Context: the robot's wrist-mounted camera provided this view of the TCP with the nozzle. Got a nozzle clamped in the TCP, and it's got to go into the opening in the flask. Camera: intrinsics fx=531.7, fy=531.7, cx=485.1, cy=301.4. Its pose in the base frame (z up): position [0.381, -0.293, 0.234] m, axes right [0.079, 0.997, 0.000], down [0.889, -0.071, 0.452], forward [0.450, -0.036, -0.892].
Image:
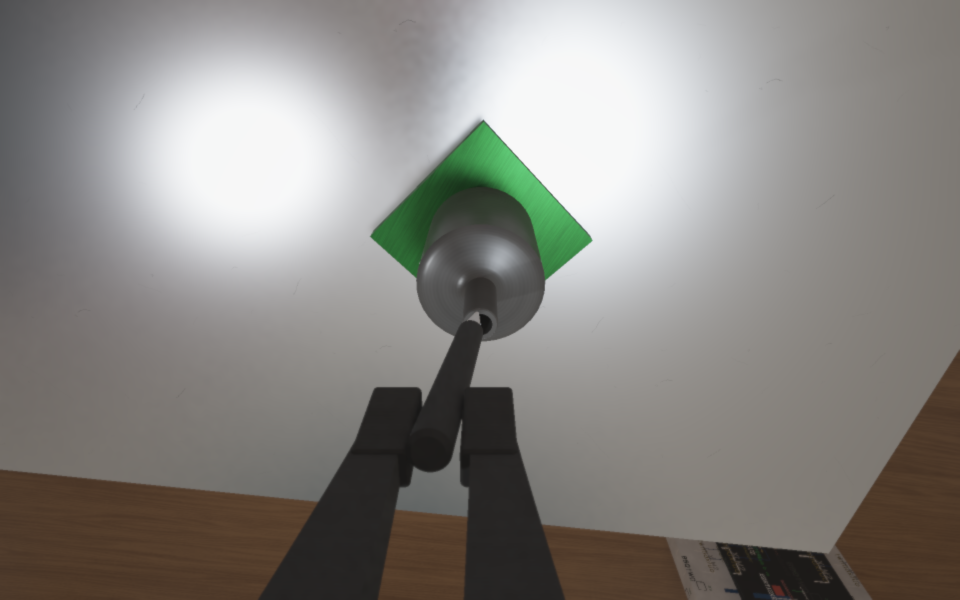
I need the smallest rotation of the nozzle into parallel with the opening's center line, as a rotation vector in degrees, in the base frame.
[-2, 16, 0]
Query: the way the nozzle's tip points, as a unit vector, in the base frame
[0.27, 0.04, -0.96]
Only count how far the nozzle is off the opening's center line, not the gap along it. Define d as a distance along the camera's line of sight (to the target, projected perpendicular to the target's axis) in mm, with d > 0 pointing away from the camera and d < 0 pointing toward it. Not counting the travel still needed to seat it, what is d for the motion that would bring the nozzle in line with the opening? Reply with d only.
5
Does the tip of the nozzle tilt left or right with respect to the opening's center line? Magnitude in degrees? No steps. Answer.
4° right
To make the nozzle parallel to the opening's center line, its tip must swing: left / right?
Left
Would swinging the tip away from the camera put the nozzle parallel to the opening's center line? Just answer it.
No
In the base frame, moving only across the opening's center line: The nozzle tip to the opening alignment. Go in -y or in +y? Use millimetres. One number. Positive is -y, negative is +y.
-1
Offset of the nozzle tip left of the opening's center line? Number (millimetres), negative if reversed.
1
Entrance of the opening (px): [480, 324]
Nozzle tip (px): [477, 313]
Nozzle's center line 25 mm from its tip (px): [470, 331]
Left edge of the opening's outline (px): [467, 324]
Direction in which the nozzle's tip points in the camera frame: [0.06, -0.19, 0.98]
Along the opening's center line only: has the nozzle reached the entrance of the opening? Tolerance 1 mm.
Yes
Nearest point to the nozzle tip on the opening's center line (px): [480, 325]
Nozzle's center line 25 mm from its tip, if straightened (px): [475, 351]
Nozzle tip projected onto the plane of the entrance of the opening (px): [477, 313]
